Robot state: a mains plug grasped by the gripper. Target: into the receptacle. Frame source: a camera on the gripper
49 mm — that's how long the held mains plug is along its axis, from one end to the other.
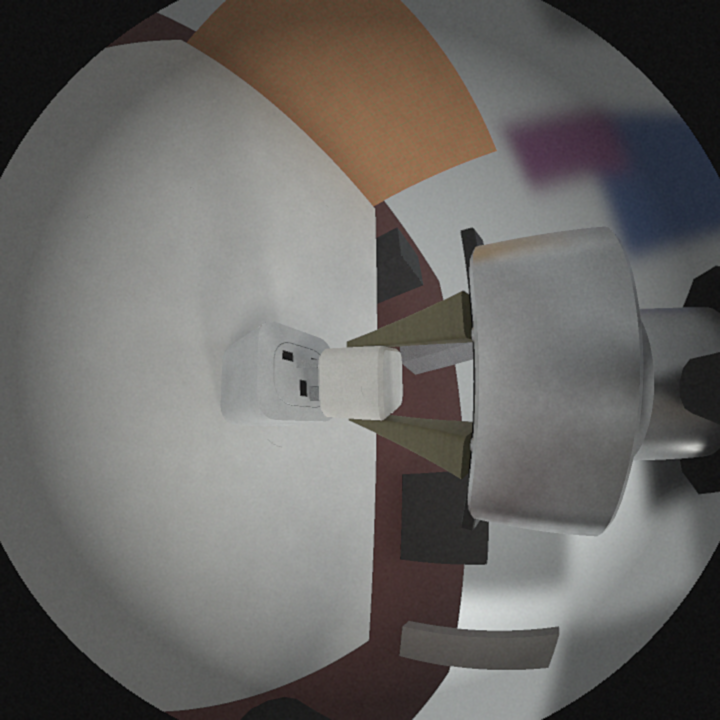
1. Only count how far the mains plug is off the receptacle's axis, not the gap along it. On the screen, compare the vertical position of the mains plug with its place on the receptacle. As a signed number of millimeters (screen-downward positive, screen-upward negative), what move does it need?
-4 mm
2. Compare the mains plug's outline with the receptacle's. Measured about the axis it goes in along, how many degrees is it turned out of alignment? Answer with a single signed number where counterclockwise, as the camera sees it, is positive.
+13 degrees
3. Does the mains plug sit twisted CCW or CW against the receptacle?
It sits twisted 13° CCW.
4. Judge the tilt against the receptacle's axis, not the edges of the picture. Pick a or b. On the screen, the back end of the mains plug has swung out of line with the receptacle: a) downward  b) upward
a
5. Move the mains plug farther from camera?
No
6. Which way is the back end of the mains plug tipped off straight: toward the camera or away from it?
The back end is tipped away from the camera.
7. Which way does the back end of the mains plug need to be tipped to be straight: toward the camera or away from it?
The back end needs to be tipped toward the camera.
